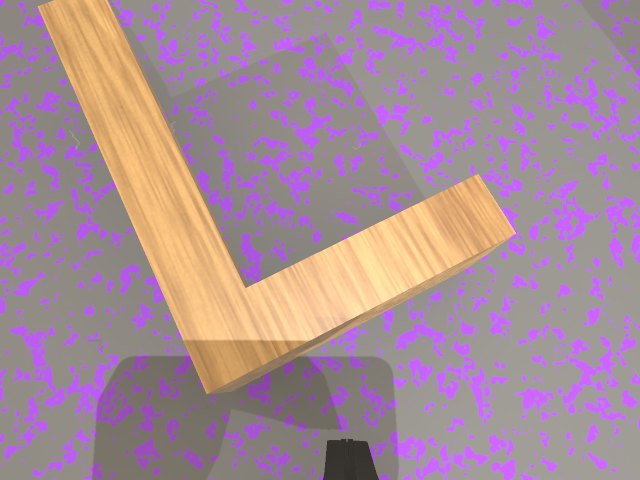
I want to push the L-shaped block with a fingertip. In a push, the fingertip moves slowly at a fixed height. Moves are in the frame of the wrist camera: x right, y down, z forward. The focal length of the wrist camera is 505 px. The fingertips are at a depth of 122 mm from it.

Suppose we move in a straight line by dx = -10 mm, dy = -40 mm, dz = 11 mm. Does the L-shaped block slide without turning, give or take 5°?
No.

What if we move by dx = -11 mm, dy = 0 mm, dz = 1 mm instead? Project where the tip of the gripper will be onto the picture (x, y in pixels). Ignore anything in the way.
[301, 447]

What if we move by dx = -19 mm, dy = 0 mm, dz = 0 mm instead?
[269, 449]
